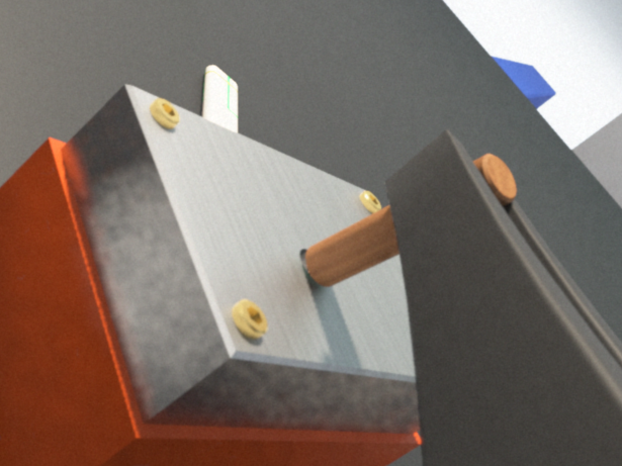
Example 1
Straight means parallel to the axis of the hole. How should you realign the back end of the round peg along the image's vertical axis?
Tilt it up
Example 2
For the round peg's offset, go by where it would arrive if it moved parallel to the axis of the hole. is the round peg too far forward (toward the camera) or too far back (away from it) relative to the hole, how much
too far forward, 1.1 mm
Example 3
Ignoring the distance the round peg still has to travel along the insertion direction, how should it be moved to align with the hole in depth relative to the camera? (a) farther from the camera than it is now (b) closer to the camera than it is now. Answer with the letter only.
a
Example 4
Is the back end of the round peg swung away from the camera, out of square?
No
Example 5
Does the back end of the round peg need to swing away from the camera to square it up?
Yes
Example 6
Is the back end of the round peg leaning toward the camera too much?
Yes
